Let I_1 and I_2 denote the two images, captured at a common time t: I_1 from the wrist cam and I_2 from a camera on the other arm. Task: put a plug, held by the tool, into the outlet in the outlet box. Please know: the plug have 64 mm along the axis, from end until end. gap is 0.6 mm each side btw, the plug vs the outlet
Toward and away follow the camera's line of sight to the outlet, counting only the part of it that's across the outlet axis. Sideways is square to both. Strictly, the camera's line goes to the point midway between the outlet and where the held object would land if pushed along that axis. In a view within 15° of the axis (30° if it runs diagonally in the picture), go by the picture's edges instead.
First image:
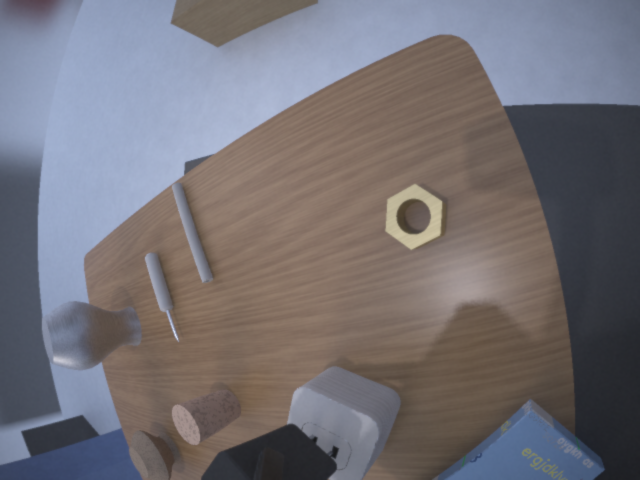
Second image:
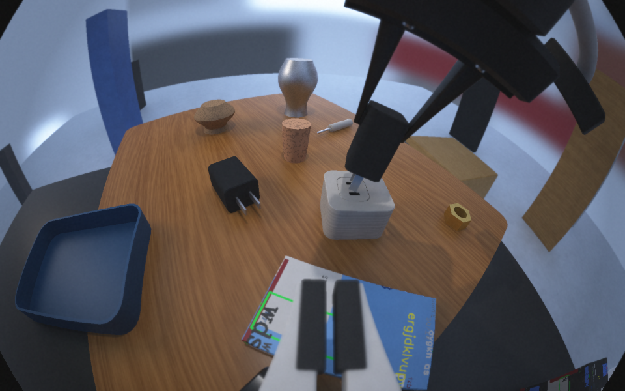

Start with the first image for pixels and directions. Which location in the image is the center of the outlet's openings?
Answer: (323, 447)
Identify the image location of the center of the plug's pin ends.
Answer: (319, 446)
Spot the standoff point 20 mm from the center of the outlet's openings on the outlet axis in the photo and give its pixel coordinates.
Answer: (302, 467)
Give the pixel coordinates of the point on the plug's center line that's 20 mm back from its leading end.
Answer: (299, 460)
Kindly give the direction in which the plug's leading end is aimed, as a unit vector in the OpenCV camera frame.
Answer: [0.47, 0.21, 0.86]
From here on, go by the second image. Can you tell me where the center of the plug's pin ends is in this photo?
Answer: (352, 185)
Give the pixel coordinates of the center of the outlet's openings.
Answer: (352, 188)
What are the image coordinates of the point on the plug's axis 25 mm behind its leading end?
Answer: (365, 159)
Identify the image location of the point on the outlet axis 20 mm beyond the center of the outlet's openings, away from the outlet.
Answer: (358, 167)
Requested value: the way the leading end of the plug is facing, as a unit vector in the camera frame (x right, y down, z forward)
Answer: [-0.29, 0.74, 0.60]
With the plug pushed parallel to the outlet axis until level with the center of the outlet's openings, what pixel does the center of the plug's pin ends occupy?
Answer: (352, 187)
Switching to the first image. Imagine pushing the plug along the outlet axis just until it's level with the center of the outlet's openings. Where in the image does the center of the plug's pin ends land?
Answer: (321, 445)
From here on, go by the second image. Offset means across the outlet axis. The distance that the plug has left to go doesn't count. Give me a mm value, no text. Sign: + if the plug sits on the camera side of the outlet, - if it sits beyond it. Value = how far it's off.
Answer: -2
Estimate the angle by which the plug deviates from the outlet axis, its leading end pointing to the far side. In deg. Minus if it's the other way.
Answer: -5.7
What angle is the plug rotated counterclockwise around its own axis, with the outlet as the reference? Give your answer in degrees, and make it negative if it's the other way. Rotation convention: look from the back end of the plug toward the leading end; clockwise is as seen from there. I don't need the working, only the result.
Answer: -16.3
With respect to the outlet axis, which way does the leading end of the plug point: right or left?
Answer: left
